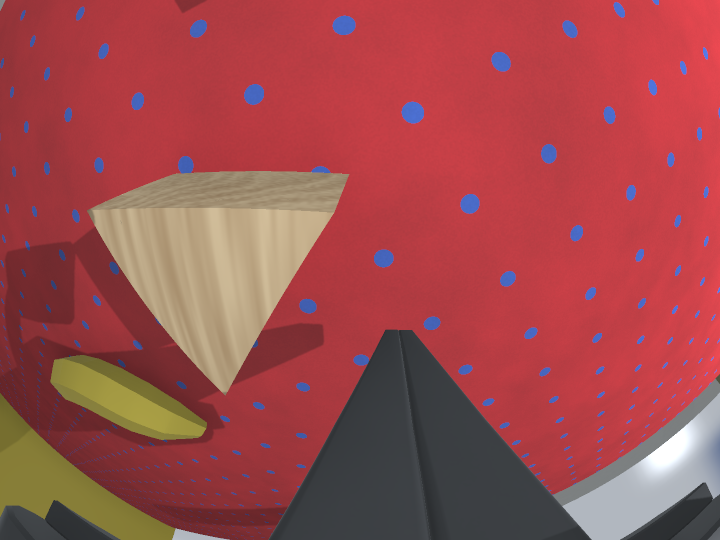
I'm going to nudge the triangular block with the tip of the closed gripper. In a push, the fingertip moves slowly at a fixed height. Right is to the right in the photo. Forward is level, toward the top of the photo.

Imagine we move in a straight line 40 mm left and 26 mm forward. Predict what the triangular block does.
It slides along with almost no turn.

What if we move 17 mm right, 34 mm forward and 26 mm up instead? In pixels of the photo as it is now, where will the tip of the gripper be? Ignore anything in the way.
(517, 285)

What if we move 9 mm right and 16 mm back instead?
(418, 376)

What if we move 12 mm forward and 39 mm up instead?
(417, 432)
